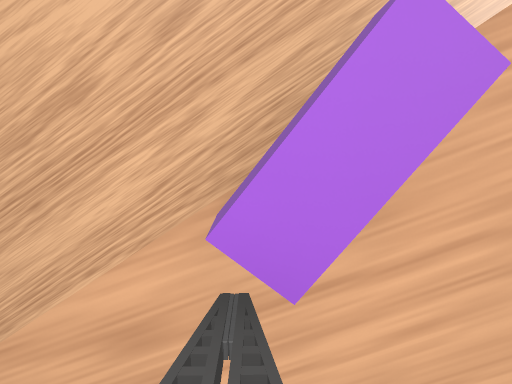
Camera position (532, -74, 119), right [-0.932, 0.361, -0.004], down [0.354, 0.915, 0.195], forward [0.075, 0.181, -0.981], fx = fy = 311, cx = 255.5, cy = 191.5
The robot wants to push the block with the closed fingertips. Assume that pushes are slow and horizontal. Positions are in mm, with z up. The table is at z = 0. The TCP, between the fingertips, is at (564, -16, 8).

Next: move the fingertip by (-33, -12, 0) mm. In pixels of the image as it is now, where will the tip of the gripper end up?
(304, 245)

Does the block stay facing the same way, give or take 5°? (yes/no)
no

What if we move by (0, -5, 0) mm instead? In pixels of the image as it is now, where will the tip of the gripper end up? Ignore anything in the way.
(230, 290)
